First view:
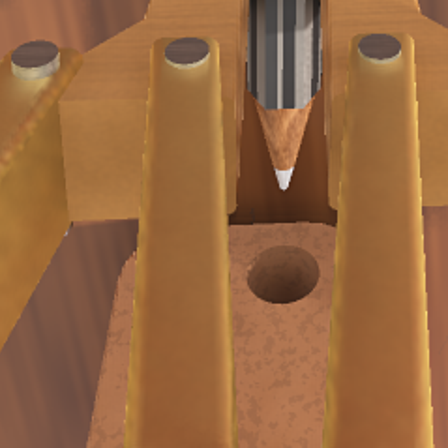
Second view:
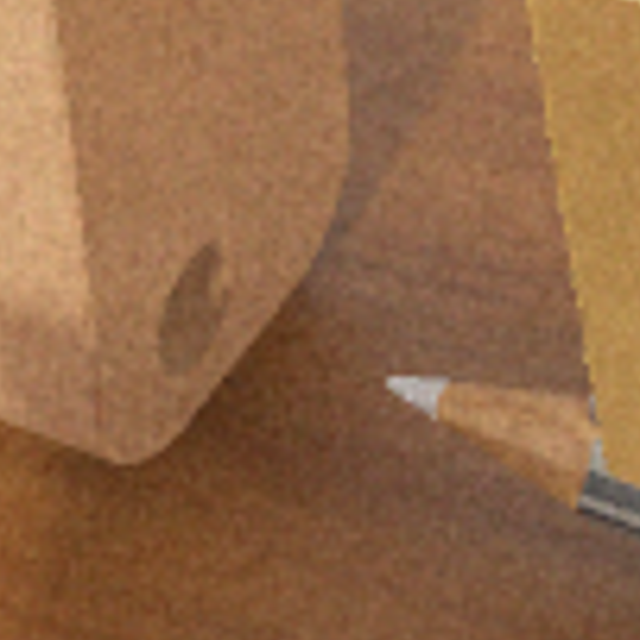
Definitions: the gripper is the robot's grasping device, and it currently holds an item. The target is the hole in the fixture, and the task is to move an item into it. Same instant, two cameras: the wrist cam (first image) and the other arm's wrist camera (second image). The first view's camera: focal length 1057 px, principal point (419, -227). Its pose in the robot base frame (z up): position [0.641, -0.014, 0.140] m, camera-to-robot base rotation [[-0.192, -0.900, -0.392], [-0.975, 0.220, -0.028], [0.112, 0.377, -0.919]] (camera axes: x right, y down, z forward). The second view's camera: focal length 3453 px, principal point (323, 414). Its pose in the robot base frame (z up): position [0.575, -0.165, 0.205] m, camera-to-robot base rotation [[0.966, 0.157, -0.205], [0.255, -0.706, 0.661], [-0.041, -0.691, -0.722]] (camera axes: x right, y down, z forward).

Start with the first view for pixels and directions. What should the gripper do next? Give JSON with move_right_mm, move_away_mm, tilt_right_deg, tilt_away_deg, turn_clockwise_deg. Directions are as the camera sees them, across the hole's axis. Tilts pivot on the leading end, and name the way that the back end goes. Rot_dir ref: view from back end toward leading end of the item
{"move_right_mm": 0.0, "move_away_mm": -0.1, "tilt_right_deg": 0, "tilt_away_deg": 0, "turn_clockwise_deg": 0}
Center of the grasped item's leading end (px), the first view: (283, 187)
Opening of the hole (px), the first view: (283, 273)
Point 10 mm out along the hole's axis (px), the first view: (283, 225)
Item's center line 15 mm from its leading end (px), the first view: (284, 107)
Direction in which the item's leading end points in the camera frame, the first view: [-0.05, 0.93, 0.37]
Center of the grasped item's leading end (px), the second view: (390, 381)
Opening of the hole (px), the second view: (195, 310)
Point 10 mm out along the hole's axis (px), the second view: (305, 350)
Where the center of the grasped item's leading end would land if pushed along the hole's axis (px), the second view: (196, 310)
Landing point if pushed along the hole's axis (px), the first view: (282, 273)

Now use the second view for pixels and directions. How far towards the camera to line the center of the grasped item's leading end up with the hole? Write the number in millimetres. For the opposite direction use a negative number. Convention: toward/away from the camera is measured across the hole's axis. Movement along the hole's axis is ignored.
0

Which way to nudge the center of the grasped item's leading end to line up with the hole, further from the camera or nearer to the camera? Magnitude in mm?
0 mm
